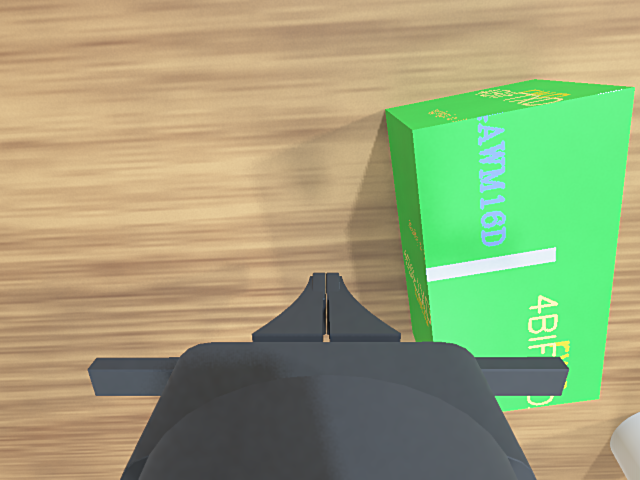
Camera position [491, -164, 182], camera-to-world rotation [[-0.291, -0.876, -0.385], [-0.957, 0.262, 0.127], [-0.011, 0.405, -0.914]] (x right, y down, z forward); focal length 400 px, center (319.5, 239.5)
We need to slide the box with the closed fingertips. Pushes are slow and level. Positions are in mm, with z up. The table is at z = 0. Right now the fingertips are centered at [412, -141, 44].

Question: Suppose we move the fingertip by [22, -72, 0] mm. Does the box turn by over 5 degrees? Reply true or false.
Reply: true

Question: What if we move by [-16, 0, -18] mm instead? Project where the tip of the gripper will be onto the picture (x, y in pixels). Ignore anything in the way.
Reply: [335, 297]

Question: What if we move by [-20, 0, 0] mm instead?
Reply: [339, 328]
